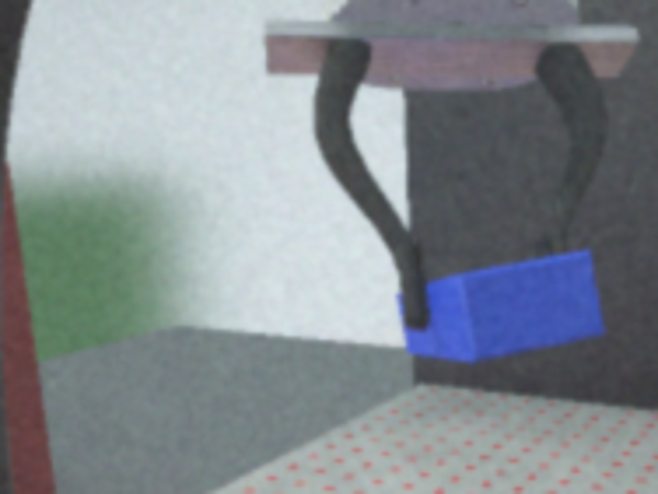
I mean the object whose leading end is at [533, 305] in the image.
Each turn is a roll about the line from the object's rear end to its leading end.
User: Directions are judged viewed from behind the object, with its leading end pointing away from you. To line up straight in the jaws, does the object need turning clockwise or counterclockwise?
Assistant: Counterclockwise
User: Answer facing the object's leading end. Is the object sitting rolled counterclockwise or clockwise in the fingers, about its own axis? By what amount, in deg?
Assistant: 8 degrees counterclockwise
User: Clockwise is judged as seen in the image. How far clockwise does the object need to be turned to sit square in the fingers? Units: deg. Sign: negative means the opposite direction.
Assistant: 8
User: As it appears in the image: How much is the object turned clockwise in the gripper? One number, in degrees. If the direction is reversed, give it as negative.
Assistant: -8
